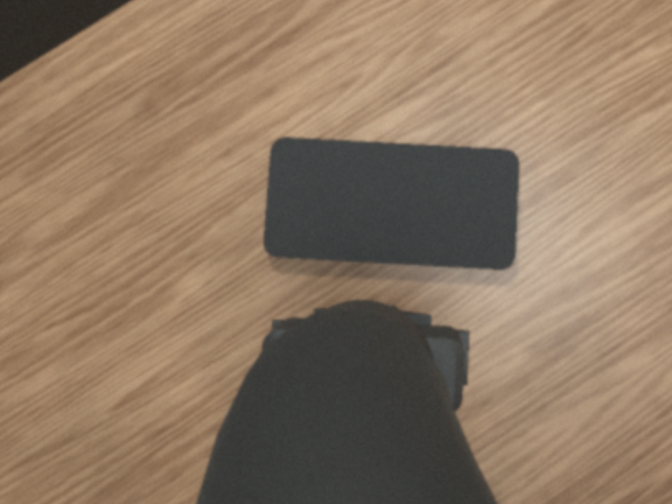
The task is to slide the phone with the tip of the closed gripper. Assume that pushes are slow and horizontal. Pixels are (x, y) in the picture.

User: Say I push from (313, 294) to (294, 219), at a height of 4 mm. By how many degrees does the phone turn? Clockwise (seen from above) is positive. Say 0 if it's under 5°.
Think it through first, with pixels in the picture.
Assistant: In the picture, it goes mostly up.
The center of mass is at (392, 202).
The push's line passes left of the center of mass.
Pushing up, left of the center of mass, turns it clockwise.
Answer: 19
